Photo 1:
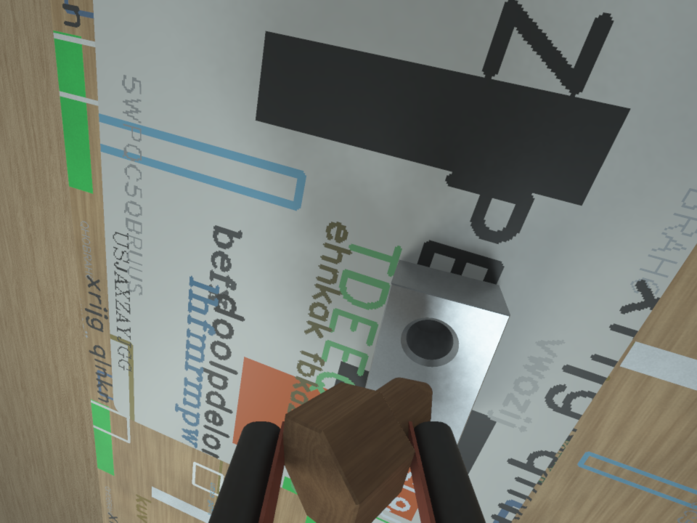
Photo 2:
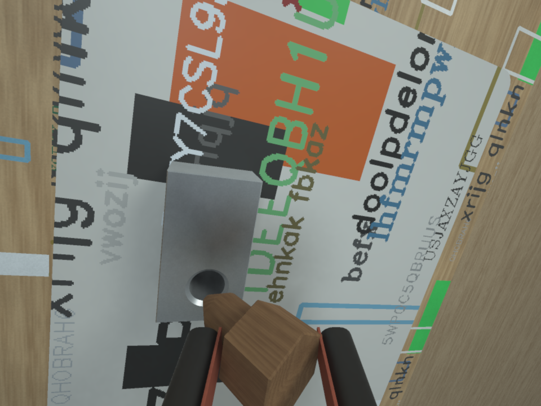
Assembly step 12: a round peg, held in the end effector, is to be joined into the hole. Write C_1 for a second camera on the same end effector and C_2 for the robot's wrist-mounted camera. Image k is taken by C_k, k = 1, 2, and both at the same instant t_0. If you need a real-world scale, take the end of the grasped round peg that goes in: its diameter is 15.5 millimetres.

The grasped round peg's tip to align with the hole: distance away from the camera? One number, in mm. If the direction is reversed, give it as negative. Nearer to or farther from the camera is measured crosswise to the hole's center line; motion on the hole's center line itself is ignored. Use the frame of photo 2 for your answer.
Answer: +6.0
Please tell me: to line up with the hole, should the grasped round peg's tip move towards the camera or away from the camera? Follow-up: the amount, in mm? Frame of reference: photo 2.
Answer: Away, 6.0 mm
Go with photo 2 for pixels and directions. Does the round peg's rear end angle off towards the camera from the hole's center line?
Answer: No
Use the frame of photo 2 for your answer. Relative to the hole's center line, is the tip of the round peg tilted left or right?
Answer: Left
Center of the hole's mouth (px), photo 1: [429, 342]
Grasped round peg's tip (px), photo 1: [426, 389]
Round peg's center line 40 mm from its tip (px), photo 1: [326, 467]
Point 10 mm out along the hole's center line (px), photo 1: [428, 360]
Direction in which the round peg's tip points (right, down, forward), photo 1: [0.72, -0.18, 0.67]
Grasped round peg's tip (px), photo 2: [207, 300]
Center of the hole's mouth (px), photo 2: [207, 288]
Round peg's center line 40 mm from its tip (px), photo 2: [285, 367]
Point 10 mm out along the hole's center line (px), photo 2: [208, 302]
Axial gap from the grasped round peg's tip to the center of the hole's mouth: 16.3 mm
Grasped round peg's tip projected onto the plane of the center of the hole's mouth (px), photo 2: [206, 276]
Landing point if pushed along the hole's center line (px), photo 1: [428, 357]
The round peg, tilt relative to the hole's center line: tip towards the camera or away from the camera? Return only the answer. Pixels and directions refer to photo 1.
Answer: Away
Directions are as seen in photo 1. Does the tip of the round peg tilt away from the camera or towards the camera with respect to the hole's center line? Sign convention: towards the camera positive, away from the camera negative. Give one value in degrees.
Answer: -4
